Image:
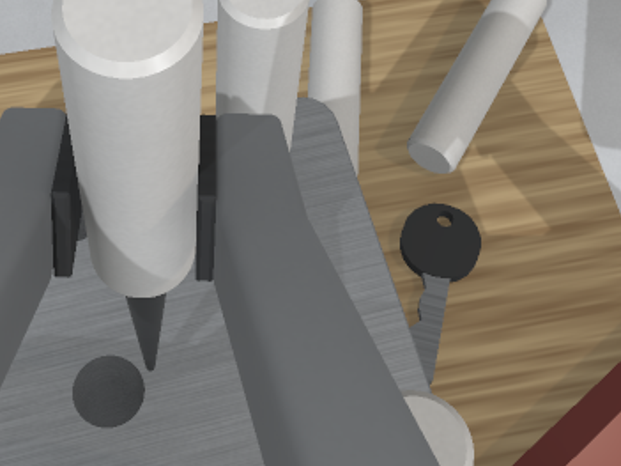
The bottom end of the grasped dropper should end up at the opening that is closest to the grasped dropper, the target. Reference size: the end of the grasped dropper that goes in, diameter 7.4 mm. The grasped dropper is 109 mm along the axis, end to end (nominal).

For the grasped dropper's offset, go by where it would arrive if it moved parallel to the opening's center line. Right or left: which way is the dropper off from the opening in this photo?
It's off to the right.
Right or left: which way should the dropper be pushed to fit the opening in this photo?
It should be pushed to the left.
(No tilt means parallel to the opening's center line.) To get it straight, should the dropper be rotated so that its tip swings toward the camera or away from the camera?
Toward the camera
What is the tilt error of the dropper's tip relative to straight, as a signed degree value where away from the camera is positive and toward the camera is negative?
+2°
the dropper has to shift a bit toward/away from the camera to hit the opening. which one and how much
toward, 1 mm
